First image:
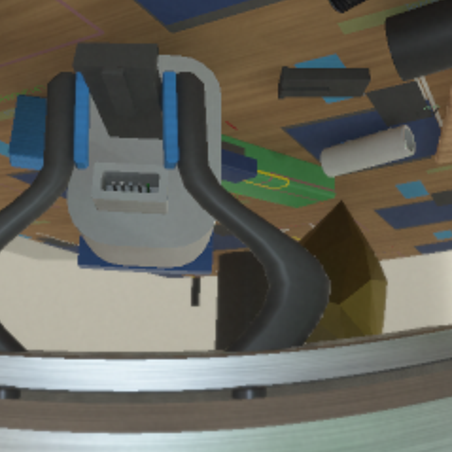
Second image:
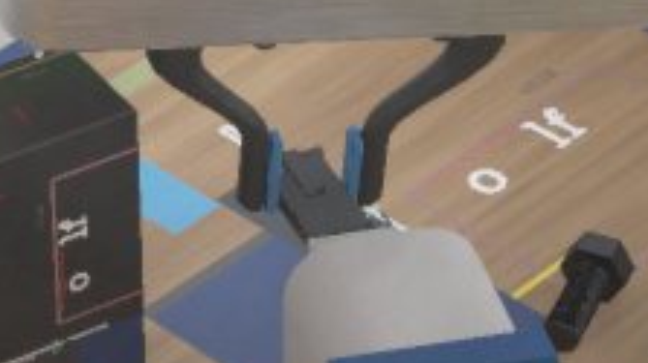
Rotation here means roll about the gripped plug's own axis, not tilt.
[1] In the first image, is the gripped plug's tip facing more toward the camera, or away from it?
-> away
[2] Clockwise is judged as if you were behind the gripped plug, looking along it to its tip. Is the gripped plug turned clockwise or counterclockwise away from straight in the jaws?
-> clockwise
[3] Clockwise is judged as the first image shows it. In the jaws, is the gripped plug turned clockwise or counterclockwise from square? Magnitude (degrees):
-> clockwise, 8°
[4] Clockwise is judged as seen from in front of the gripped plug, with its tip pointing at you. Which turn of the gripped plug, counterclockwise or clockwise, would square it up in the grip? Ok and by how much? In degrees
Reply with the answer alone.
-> clockwise, 8°
